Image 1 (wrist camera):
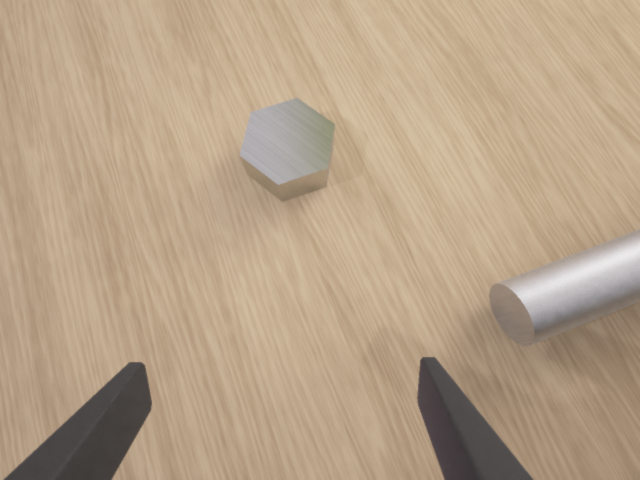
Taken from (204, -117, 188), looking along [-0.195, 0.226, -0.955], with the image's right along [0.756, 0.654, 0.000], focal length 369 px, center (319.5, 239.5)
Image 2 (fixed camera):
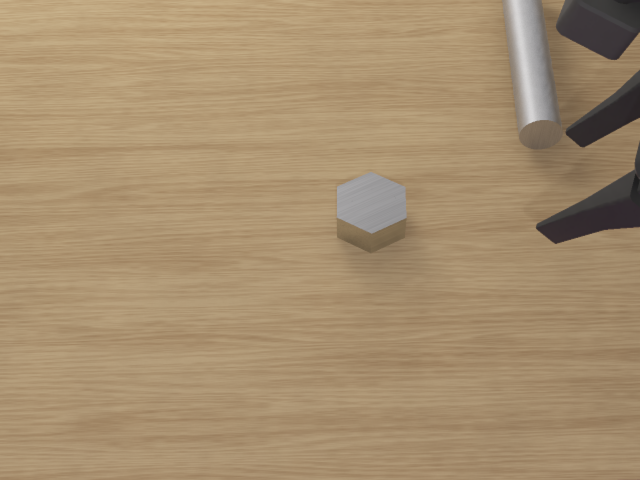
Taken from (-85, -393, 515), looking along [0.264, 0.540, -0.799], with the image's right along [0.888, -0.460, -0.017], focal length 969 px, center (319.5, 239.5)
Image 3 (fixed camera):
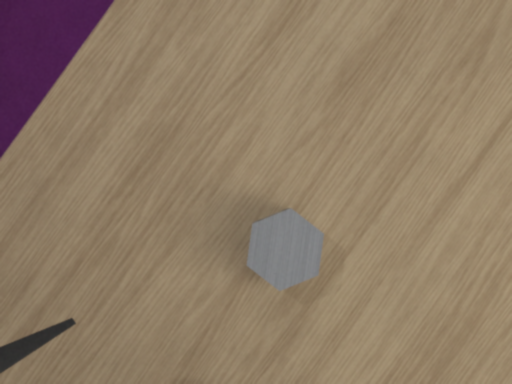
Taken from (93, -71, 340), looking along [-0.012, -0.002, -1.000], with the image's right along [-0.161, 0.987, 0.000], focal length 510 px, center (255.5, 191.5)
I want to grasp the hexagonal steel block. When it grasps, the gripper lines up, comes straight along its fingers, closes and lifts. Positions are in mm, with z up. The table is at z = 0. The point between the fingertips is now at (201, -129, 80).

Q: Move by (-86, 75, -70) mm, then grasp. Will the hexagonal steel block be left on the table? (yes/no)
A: no

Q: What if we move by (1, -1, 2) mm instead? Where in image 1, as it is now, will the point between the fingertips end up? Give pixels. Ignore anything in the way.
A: (282, 388)

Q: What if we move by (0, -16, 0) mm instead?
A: (242, 431)
